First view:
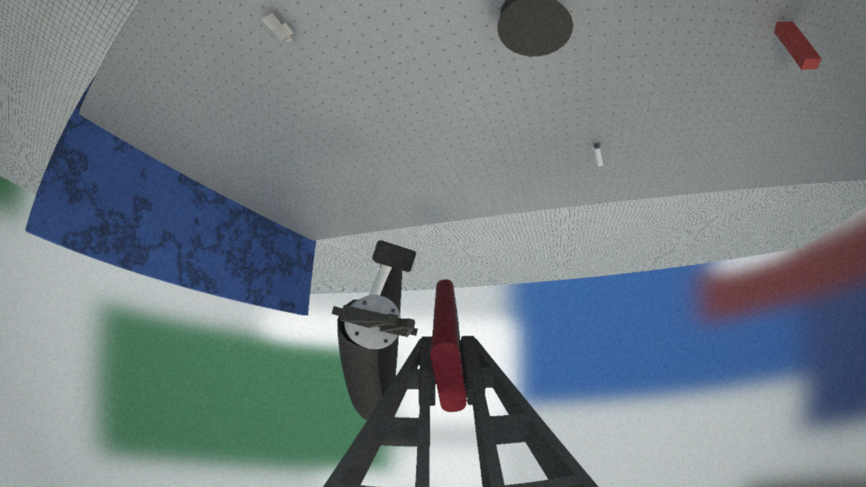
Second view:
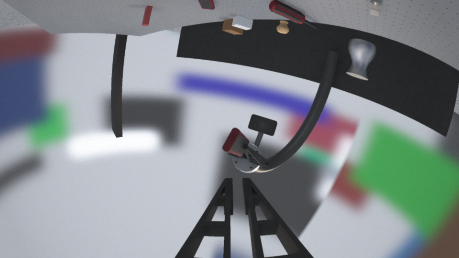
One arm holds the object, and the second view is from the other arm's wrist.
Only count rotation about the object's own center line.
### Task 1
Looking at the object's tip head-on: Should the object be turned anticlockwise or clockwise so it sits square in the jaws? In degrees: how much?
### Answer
anticlockwise, 9°
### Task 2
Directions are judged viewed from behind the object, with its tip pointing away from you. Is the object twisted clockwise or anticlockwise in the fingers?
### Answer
anticlockwise
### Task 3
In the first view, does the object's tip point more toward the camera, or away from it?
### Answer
away
